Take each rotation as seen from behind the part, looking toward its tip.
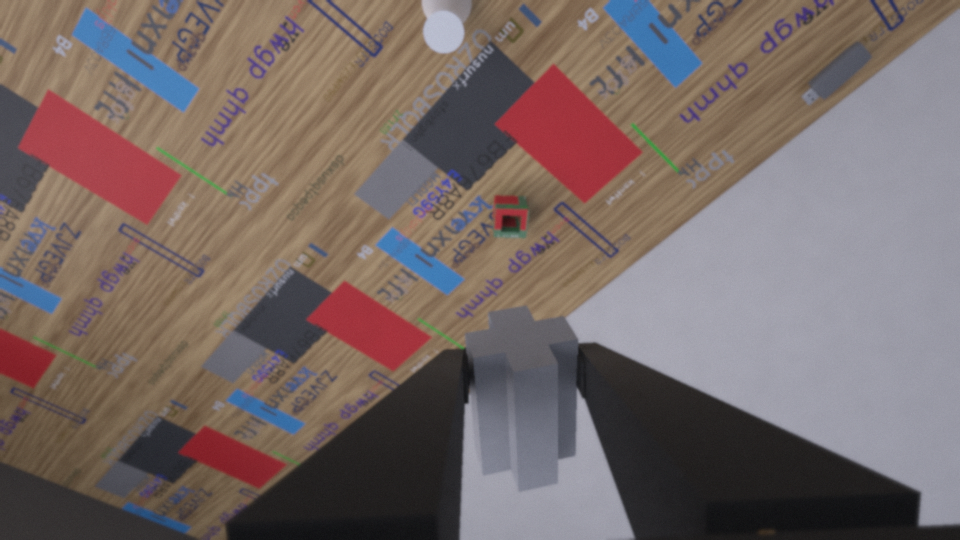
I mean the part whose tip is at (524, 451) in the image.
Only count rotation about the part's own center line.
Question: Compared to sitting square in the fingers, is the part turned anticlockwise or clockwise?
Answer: Anticlockwise
